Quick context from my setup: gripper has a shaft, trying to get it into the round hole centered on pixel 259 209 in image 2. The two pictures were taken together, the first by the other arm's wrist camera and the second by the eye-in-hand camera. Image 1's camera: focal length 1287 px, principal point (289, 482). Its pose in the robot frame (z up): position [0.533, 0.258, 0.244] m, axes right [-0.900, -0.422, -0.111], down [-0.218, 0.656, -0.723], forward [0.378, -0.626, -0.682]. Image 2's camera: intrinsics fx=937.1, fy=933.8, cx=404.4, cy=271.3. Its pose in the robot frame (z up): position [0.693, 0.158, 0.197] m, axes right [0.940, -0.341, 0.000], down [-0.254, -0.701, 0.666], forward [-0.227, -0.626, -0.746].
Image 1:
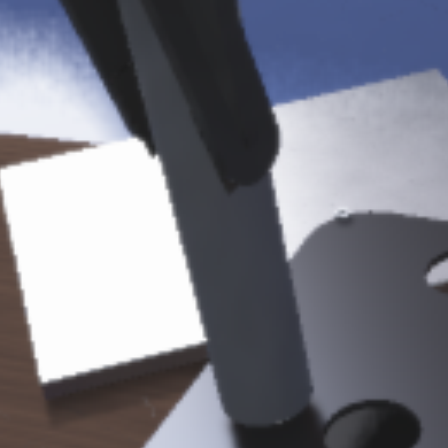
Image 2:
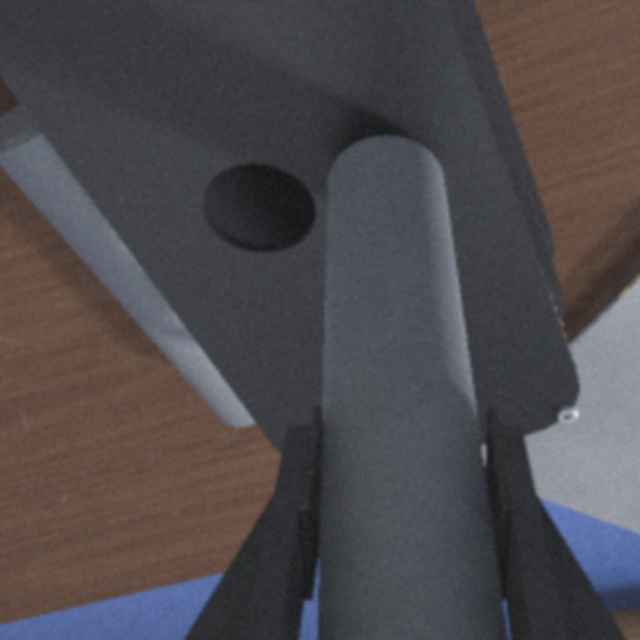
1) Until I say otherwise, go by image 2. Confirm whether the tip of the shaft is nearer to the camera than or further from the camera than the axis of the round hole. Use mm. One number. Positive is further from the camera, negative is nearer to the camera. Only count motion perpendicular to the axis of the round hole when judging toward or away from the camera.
-12.0

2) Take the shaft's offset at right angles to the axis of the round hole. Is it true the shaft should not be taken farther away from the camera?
No

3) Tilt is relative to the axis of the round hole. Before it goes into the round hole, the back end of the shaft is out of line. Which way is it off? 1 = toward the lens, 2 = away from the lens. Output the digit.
1

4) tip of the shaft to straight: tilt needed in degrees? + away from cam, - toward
-2°

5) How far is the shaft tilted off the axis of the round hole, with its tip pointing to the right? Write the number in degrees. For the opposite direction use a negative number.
-3

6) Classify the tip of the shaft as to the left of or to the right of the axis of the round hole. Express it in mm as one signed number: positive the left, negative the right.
-23.3

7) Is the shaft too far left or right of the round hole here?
right
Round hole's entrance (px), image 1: (372, 431)
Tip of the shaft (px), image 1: (268, 401)
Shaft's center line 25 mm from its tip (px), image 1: (248, 313)
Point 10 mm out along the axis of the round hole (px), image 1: (369, 397)
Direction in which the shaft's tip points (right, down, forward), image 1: [0.16, 0.73, 0.66]
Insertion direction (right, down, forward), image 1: [0.11, 0.72, 0.68]
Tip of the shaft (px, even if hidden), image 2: (385, 179)
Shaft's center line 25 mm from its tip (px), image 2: (390, 265)
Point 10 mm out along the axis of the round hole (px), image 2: (253, 242)
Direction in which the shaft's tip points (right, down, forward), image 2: [-0.05, -0.65, 0.76]
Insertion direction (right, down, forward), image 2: [0.00, -0.67, 0.75]
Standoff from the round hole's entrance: 1.7 mm
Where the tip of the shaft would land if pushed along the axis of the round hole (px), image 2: (385, 174)
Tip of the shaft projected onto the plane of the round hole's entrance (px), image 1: (269, 407)

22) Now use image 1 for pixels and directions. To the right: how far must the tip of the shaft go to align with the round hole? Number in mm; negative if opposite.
22.7
